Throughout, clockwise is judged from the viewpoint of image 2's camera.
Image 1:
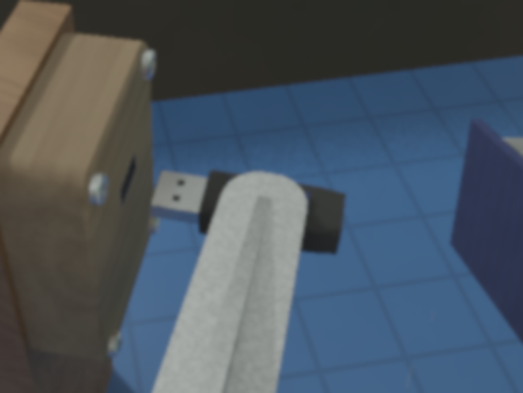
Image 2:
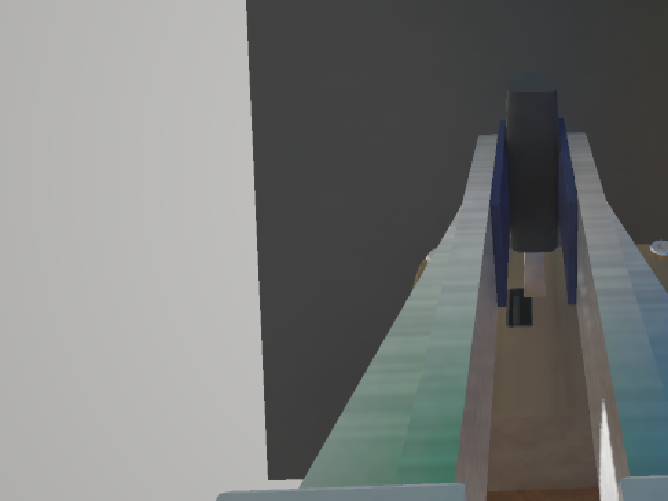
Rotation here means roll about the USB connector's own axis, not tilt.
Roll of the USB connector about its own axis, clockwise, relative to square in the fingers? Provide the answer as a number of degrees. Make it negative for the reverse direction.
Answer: 0
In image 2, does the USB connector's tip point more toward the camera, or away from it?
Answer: Away
